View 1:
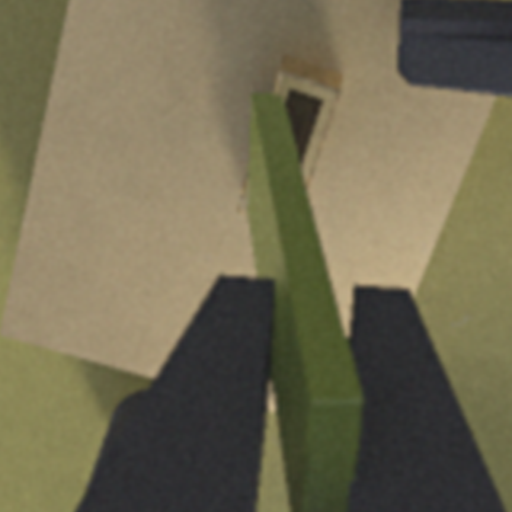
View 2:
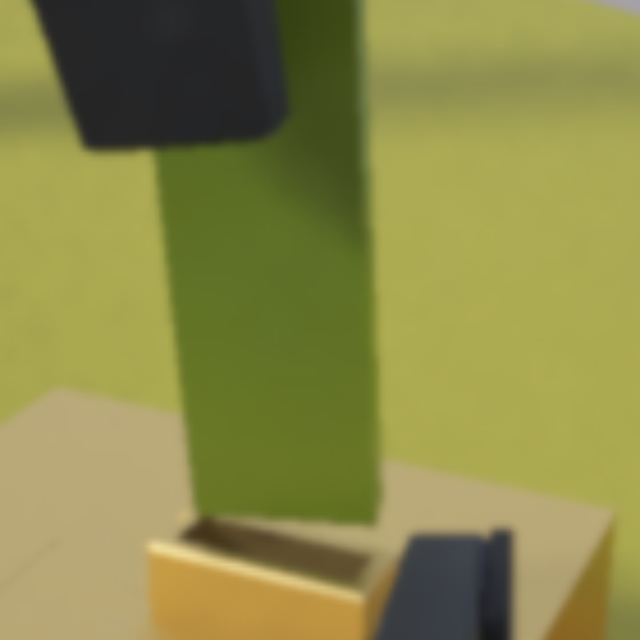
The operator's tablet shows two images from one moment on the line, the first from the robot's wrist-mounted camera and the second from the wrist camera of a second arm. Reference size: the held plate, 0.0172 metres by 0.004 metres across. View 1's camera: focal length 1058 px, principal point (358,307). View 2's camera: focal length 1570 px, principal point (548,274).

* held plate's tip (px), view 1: (263,153)
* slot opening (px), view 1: (287,154)
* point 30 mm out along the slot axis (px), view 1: (272,245)
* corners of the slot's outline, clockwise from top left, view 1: (289,87), (324,99), (285,216), (251,206)
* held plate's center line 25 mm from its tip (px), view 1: (279,235)
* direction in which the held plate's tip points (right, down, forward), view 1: [-0.15, -0.50, 0.85]
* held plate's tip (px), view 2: (289,509)
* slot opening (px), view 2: (275,547)
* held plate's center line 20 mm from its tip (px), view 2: (276,329)
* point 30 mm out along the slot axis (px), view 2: (274,246)
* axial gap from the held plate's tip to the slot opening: 2.4 mm
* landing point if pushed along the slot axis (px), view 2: (289,531)
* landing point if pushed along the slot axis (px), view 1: (265,147)

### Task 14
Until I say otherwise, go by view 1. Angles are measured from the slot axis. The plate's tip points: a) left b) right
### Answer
a

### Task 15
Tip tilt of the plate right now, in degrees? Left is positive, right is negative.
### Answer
+9°

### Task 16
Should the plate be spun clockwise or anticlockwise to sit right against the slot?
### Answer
clockwise

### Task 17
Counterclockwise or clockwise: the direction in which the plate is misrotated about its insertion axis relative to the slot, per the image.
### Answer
counterclockwise
